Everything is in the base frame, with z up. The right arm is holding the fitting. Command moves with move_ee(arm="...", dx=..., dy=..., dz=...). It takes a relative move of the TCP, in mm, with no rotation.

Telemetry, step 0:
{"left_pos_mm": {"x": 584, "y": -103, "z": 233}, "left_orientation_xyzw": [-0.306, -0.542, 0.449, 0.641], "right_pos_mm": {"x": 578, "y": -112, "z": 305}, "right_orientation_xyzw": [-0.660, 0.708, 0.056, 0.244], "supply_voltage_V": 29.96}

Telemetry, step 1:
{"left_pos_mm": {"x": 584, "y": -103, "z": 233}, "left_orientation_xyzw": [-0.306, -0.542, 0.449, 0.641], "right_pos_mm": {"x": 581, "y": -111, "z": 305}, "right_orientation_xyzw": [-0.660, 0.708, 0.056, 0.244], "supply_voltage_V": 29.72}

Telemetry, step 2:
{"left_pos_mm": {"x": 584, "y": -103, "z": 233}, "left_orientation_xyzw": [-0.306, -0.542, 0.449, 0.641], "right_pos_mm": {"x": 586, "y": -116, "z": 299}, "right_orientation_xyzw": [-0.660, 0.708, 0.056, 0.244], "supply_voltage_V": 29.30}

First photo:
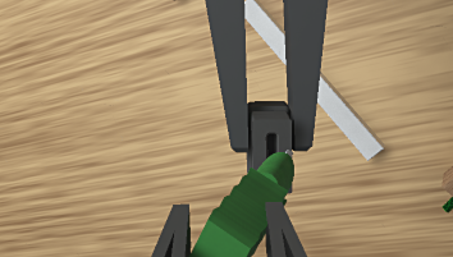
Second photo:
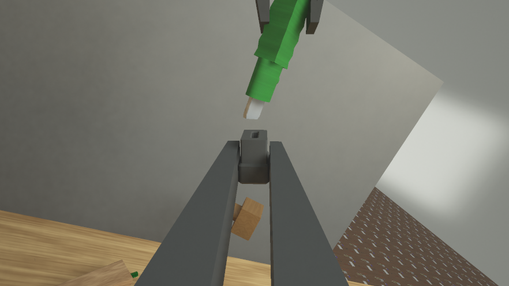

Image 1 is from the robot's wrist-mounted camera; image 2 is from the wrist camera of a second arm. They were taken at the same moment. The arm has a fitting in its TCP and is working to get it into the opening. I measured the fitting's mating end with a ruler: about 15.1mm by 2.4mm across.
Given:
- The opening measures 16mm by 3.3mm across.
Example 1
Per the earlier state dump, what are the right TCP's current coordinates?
{"x": 586, "y": -116, "z": 299}

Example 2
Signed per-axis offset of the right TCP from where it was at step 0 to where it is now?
{"x": 8, "y": -4, "z": -6}
